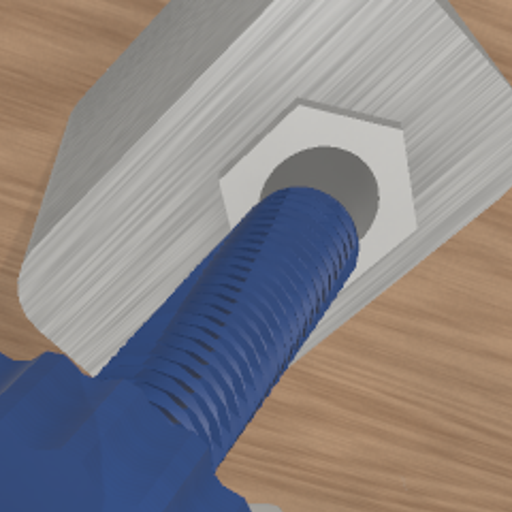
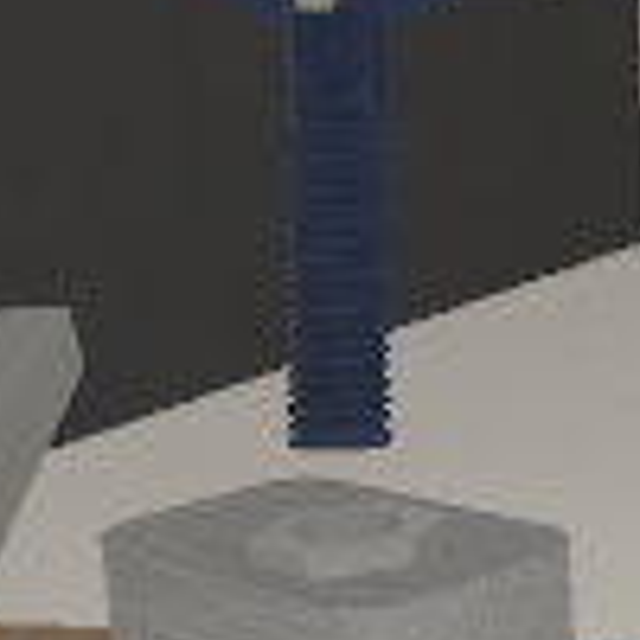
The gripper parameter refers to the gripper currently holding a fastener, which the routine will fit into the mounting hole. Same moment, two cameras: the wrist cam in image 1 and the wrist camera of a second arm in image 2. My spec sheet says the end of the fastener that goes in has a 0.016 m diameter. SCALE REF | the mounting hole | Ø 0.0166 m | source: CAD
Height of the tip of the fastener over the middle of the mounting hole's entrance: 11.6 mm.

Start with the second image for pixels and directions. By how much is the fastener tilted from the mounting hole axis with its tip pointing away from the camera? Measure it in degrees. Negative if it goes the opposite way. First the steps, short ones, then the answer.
If it were straight, the fastener would be seen about 77° from end-on
It's seen about 97° from end-on
Its tail end leans 97 - 77 = 20° farther from the camera, so its tip points closer to the camera
Final answer: -20

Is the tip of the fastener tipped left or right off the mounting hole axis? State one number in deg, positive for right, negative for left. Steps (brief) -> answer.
Tip at (340, 445)
50 mm back along its center line: (333, 121)
If it were straight, that would be at (310, 106)
The difference has a component of 21.8 px right
At about 6.96 px/mm, that's 21.8 / 6.96 = 3.1 mm
Its tail end leans asin(3.1 / 50) = 4° that way, so its tip points left
Final answer: -4

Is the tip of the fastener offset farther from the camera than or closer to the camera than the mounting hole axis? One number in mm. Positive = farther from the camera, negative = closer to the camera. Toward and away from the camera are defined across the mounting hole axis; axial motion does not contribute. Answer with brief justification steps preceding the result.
The second image: tip at (340, 445), mounting hole at (348, 527)
The first image: tip at (301, 241), mounting hole at (318, 204)
Let g be the gap along the axis, d the offset away from the second image's camera, and s the offset to the right in the second image
s ≈ -0.1 mm
In the second image it looks 12.0 mm out along the axis: 0.96 g + 0.27 d = 12.0
In the first image it looks -3.1 mm across the axis (right is positive): -0.99 d + 0.12 s = -3.1
Solving: g = 11.6 mm, d = 3.1 mm
Final answer: +3.1
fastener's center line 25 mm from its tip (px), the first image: (238, 320)
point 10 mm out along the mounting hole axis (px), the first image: (323, 232)
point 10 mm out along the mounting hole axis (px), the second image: (342, 461)
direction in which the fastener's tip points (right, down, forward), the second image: [0.07, 0.98, -0.18]
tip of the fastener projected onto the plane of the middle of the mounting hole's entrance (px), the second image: (347, 521)
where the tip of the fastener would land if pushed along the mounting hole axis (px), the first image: (296, 208)
